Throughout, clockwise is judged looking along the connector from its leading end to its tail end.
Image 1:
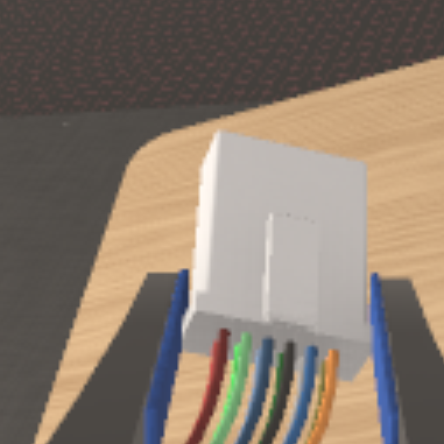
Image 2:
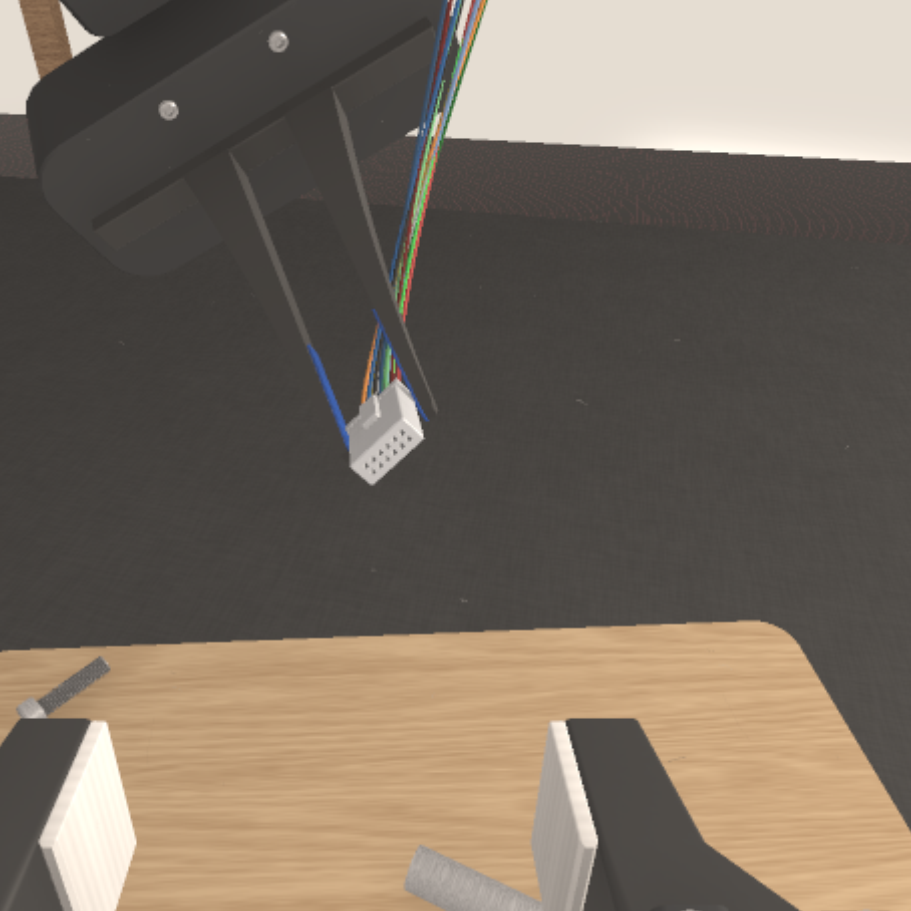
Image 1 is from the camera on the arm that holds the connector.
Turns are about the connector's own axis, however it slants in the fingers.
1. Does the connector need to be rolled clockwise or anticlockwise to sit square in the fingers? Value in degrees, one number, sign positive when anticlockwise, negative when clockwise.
-17

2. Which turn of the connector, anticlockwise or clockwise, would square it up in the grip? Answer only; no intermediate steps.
clockwise
